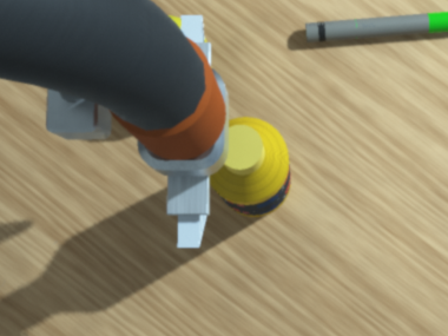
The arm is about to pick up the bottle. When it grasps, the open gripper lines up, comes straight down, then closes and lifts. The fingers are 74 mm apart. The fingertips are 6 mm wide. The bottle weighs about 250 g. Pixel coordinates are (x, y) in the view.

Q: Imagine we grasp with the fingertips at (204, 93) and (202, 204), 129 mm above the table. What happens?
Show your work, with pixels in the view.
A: Way in: clear.
Between the pads: nothing. They close 5 mm to the side of it.
Answer: The fingers miss it, and close on air.
